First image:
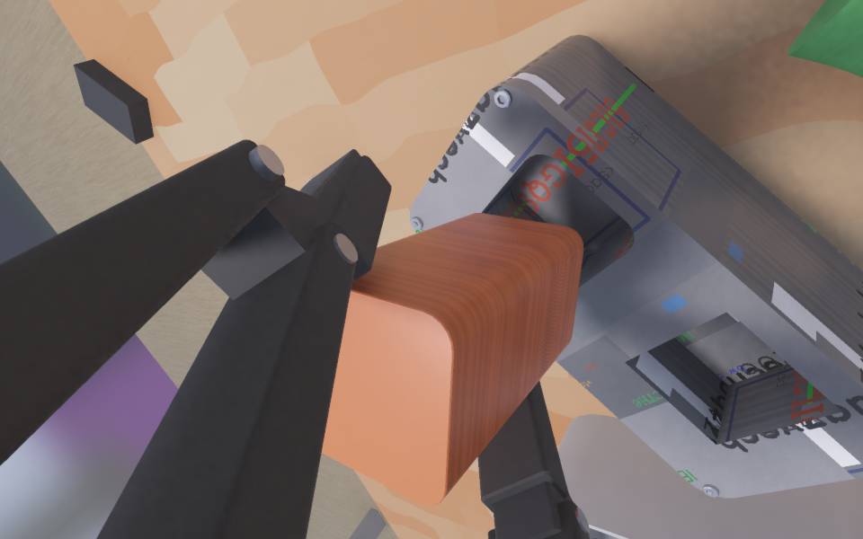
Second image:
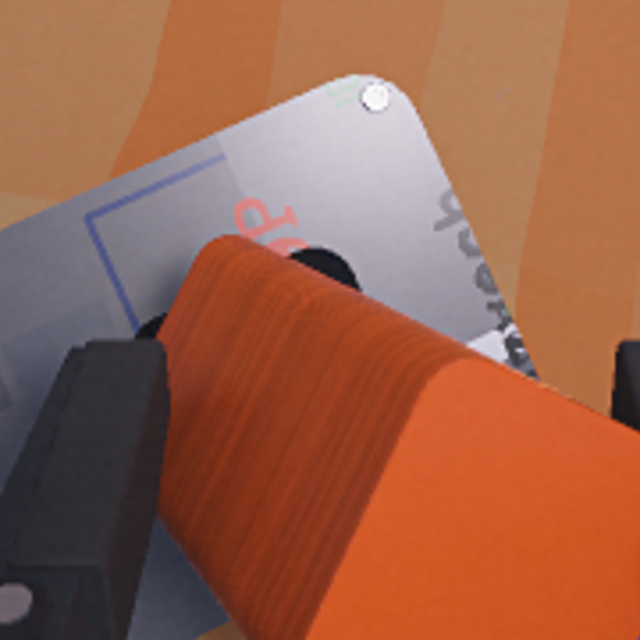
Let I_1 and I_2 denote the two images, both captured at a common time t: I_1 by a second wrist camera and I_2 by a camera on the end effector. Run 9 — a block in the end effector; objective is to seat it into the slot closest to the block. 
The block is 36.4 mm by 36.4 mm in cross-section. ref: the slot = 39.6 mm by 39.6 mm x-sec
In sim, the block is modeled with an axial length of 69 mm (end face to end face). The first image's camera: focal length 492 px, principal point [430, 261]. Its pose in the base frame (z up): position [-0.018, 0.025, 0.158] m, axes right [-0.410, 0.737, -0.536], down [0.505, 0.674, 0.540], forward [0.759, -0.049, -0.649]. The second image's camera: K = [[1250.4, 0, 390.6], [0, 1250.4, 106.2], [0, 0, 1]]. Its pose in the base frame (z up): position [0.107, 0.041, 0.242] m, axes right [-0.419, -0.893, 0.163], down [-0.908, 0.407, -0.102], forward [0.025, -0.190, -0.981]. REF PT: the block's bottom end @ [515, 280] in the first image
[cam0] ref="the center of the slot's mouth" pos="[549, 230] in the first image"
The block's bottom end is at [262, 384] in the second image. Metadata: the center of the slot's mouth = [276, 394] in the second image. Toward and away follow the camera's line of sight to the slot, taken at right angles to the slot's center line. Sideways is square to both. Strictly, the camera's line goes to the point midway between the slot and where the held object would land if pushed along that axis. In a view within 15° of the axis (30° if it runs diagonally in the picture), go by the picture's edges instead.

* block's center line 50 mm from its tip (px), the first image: [420, 346]
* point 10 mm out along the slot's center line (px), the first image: [536, 247]
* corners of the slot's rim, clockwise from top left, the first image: [538, 144], [645, 238], [558, 302], [471, 223]
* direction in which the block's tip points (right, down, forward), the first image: [0.53, -0.24, 0.81]
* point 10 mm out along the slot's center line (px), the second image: [281, 402]
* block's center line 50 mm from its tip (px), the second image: [418, 508]
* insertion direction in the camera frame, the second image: [-0.16, 0.10, 0.98]
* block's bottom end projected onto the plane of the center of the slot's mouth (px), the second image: [254, 369]
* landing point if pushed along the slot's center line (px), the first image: [543, 243]
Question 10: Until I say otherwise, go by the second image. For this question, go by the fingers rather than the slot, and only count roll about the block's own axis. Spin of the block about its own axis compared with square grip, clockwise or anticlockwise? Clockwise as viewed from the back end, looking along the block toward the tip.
clockwise
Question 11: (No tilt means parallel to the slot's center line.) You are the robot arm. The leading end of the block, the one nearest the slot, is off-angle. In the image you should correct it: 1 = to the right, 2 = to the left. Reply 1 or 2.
1
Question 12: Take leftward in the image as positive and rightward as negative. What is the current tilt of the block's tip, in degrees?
17°
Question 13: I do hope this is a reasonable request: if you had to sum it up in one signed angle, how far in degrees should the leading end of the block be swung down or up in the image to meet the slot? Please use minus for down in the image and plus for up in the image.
-10°
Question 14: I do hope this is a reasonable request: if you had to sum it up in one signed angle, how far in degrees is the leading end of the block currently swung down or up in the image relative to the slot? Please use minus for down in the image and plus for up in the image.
+10°
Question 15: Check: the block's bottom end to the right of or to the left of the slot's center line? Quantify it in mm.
left, 3.7 mm
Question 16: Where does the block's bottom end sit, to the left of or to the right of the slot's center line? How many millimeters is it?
left, 3.7 mm
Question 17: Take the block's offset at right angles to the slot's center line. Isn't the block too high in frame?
Yes
